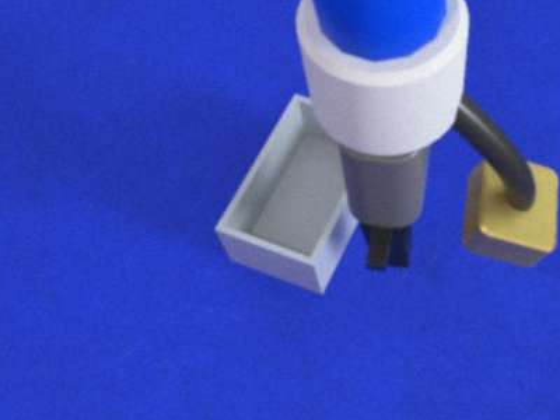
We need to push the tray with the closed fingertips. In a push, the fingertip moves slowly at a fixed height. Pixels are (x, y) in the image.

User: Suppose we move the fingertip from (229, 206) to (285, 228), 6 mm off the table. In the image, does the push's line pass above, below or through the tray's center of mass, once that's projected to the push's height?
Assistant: Below it

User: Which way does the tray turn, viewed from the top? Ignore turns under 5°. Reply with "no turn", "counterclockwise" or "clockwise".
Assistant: counterclockwise
